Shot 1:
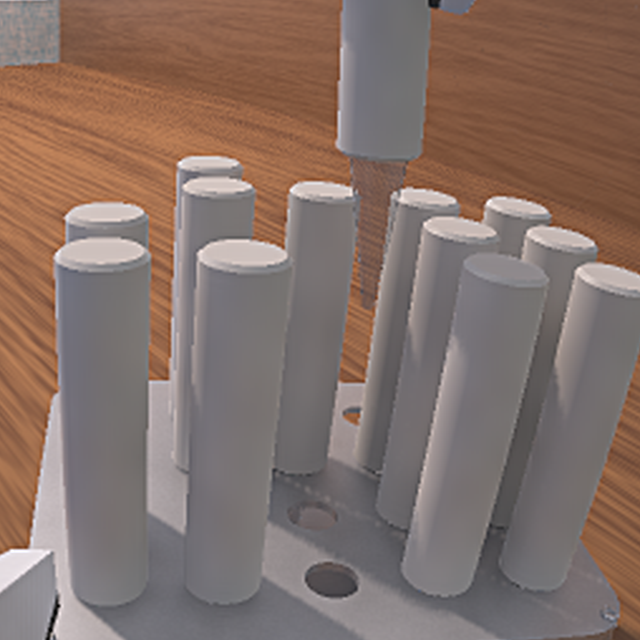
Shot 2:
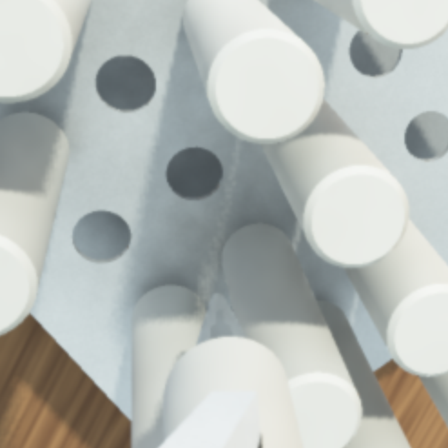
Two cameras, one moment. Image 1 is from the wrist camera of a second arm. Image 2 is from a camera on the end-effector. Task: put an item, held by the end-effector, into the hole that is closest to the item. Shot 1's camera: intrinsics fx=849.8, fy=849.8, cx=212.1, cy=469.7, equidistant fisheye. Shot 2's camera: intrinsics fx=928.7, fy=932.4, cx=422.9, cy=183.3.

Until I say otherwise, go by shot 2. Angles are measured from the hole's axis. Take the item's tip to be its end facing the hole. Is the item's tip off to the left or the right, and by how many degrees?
The right, 2.1°
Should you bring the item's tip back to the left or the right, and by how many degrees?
The left, 2.1°
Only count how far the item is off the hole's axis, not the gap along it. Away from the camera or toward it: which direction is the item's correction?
Toward the camera.
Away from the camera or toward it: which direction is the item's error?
Away from the camera.
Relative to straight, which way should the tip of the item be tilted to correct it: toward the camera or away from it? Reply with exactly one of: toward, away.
toward
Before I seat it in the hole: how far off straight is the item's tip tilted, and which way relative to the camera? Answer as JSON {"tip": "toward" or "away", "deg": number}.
{"tip": "away", "deg": 2.5}
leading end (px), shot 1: [367, 307]
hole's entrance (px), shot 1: [312, 514]
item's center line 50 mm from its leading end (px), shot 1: [384, 63]
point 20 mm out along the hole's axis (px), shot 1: [322, 442]
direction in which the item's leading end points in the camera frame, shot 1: [0.00, 0.83, 0.56]
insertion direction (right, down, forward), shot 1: [-0.05, 0.84, 0.54]
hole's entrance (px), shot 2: [194, 173]
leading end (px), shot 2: [217, 299]
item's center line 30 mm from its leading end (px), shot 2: [225, 382]
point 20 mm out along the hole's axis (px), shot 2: [200, 202]
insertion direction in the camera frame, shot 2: [-0.28, -0.29, 0.91]
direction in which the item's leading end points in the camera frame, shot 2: [-0.24, -0.26, 0.93]
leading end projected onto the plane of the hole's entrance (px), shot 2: [197, 198]
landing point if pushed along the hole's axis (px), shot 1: [335, 521]
